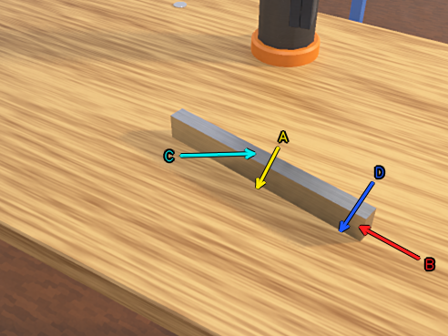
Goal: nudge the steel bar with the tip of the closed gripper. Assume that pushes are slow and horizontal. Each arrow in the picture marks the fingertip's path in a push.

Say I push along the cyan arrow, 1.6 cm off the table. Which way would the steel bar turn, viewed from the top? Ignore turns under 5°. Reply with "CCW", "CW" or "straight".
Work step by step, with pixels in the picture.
The push goes from [181, 155] to [253, 153].
In the picture, it goes mostly right.
The center of mass is at [262, 168].
The push's line passes above the center of mass.
Pushing right, above the center of mass, turns it clockwise.
Answer: CW
